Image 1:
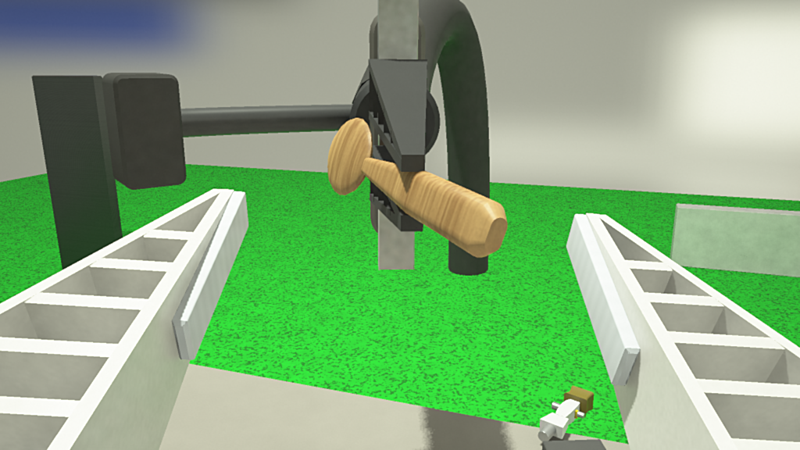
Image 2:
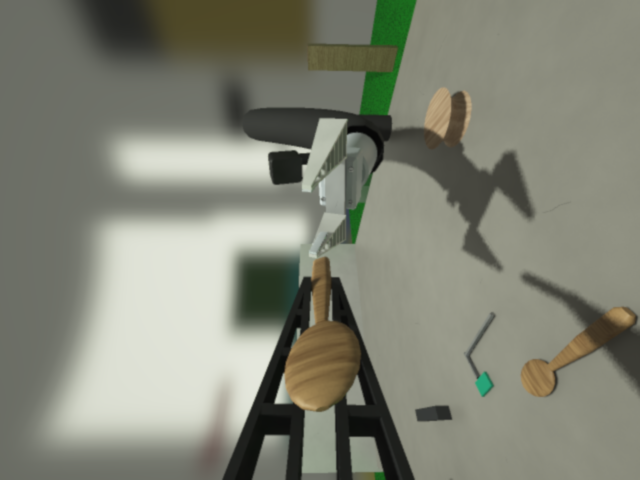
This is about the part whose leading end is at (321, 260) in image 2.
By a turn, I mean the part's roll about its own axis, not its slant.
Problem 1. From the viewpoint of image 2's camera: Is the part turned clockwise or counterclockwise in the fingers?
counterclockwise
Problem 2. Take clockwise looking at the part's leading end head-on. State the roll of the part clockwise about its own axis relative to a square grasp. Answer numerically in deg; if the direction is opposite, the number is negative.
+19
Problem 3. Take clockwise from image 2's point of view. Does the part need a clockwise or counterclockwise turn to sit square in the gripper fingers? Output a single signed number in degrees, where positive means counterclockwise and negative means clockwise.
-19
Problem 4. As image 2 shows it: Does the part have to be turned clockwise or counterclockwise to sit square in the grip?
clockwise
